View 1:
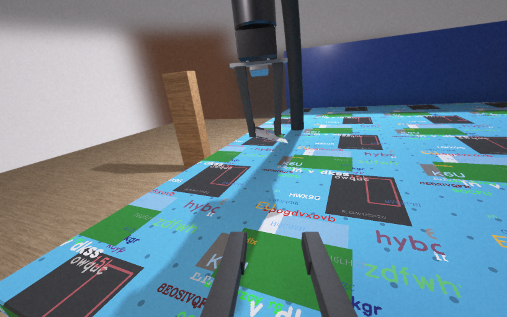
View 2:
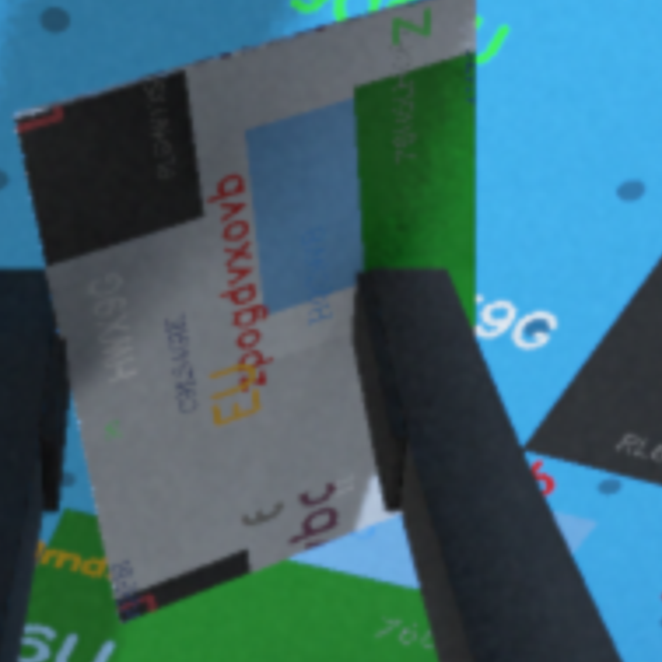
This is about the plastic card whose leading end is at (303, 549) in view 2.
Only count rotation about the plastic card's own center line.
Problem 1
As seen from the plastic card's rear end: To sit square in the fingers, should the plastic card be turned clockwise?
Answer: Yes
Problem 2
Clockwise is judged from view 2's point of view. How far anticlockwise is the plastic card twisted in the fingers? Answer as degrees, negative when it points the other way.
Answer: 18
